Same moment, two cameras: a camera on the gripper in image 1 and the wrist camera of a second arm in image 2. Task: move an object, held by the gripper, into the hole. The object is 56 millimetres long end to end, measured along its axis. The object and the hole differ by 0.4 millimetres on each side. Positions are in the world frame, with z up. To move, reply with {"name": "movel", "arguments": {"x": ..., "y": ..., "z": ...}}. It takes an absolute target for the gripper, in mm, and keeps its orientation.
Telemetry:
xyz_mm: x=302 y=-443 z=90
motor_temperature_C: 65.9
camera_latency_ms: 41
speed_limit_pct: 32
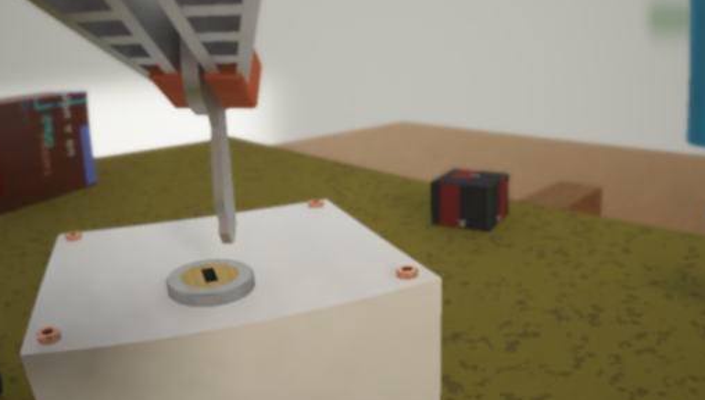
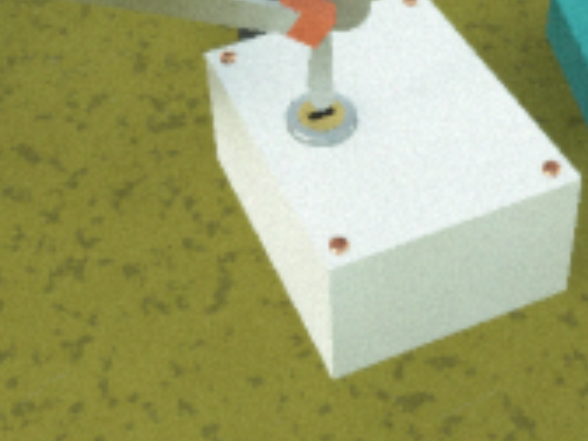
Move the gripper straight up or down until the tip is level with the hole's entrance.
{"name": "movel", "arguments": {"x": 302, "y": -443, "z": 82}}
